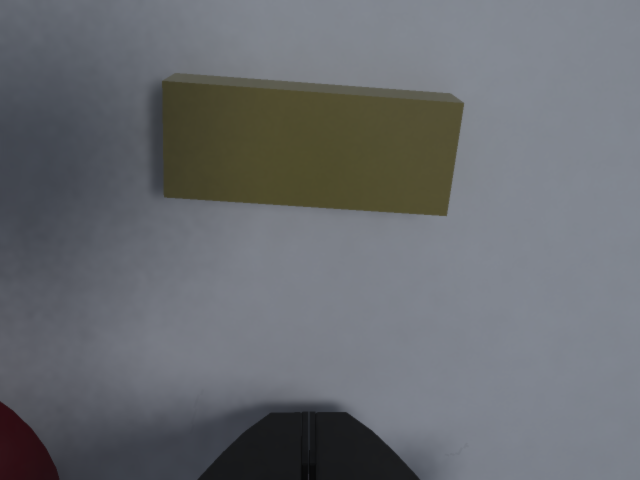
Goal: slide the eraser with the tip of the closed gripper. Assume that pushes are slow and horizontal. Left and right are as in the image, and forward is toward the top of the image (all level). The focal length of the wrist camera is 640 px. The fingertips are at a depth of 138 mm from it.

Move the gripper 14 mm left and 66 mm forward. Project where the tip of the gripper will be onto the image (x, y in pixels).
(227, 122)

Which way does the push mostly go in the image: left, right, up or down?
up

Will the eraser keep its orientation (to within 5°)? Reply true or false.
false
